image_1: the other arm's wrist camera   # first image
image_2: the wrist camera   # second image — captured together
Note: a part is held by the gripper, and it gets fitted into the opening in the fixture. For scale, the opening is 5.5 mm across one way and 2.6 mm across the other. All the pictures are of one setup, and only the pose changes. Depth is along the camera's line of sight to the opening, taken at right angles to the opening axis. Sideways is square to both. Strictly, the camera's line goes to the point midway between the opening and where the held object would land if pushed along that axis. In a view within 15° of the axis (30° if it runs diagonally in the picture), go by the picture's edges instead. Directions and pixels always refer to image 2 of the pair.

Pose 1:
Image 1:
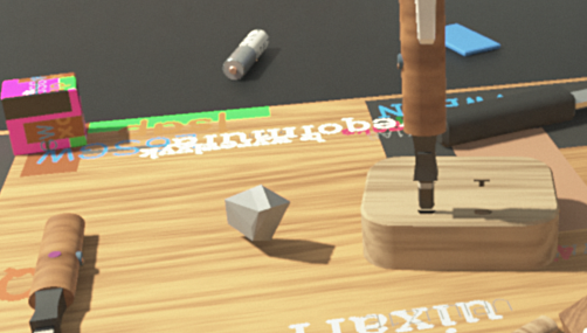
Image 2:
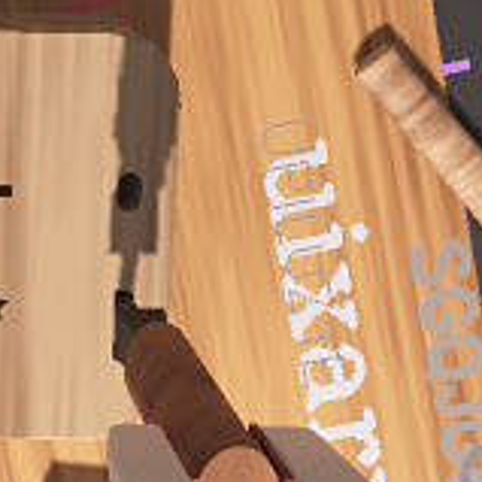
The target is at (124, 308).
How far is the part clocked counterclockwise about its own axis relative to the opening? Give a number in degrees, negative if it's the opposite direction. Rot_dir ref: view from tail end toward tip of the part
0
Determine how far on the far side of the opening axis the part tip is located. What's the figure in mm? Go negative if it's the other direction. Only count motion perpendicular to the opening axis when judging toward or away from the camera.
0.0
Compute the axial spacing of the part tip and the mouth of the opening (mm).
1.6 mm

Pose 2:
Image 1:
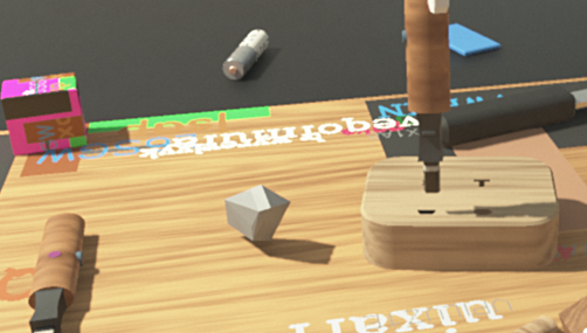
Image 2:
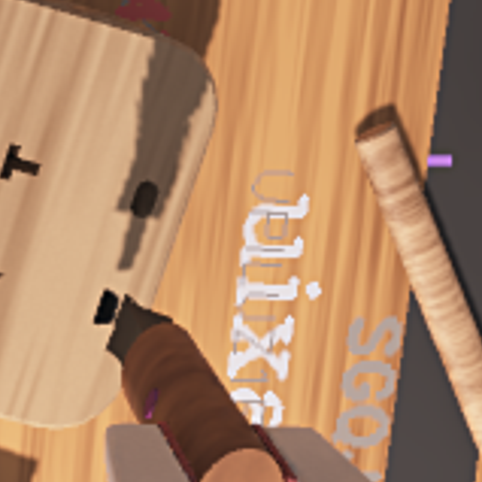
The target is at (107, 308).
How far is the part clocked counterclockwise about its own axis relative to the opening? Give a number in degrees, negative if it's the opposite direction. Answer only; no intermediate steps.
-3
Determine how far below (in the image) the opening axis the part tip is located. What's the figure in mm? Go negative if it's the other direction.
-1.7
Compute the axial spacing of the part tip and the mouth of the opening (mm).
7.0 mm

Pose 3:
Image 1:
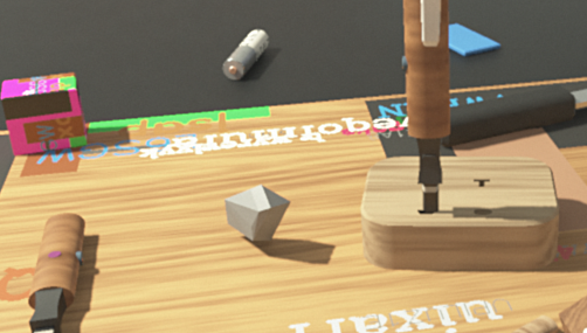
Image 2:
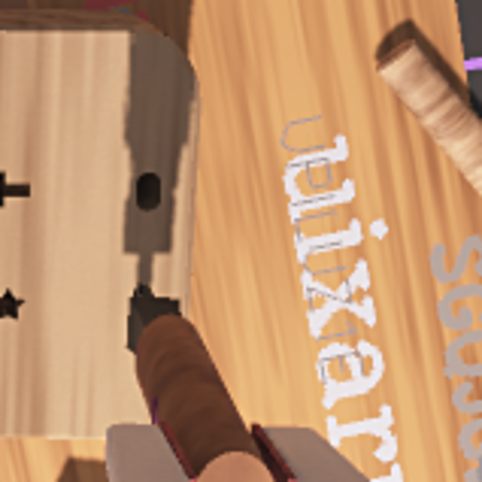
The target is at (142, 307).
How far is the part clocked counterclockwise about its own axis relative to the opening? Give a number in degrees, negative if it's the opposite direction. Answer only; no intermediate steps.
0
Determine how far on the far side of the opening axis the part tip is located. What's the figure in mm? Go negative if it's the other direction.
-1.2
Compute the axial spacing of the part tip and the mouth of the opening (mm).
0.2 mm

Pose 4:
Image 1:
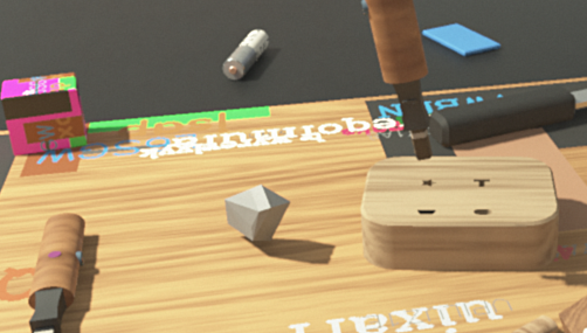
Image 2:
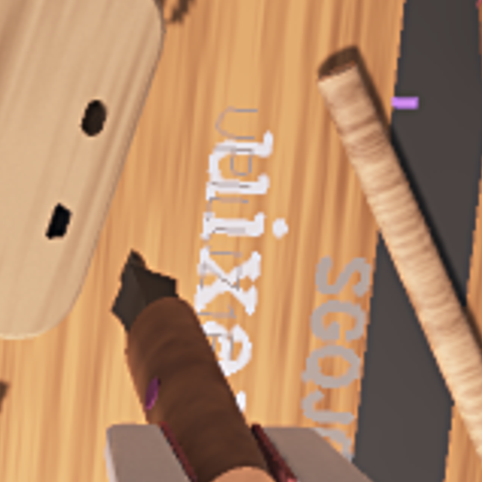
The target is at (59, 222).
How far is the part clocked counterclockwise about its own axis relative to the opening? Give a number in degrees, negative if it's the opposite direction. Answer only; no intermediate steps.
-1
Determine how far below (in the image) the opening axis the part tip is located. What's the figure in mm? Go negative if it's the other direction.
+2.3
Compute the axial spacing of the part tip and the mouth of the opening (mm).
22.4 mm

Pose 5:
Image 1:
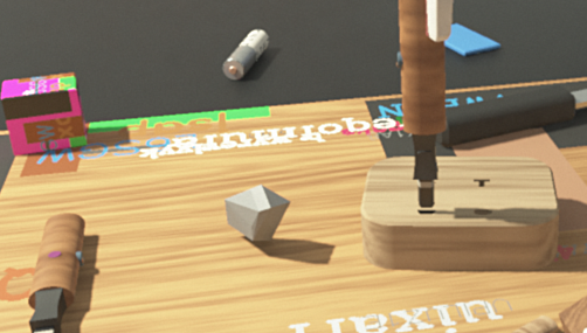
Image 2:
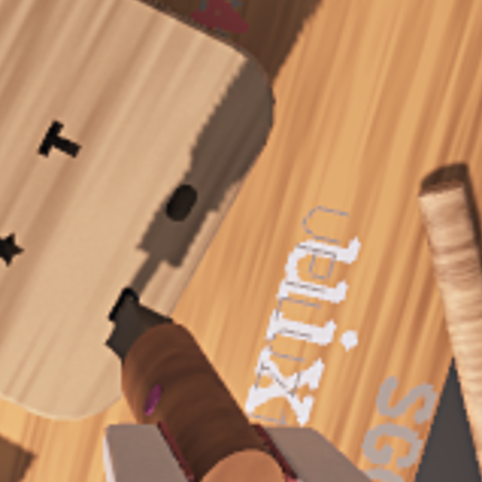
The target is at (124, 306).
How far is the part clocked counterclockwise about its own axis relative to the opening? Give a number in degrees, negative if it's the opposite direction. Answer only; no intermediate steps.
0
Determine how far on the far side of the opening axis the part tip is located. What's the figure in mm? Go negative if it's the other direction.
0.0
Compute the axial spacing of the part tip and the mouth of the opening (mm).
2.0 mm
